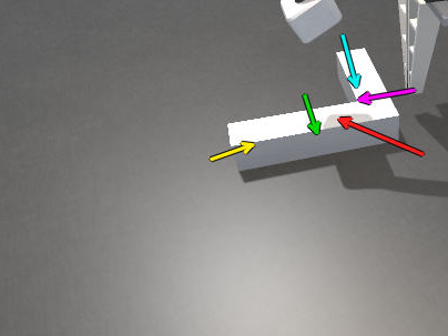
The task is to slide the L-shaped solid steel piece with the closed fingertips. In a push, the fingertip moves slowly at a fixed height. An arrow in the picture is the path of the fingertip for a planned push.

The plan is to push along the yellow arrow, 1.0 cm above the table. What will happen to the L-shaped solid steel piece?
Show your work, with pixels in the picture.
The push goes from (211, 159) to (252, 144).
In the picture, it goes mostly right.
The center of mass is at (334, 113).
The push's line passes through the center of mass.
Pushing right, through the center of mass, slides it with almost no turn.
Answer: It slides along with almost no turn.
